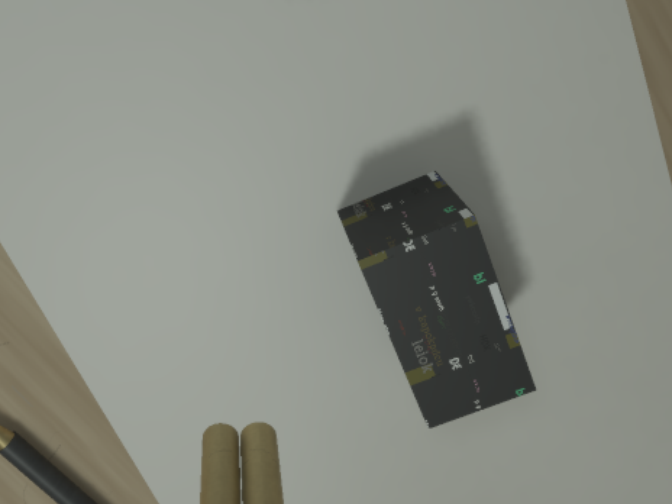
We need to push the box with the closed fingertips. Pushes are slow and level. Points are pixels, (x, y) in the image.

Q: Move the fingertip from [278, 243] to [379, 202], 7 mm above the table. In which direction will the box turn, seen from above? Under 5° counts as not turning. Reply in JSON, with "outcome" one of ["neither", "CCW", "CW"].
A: {"outcome": "CW"}
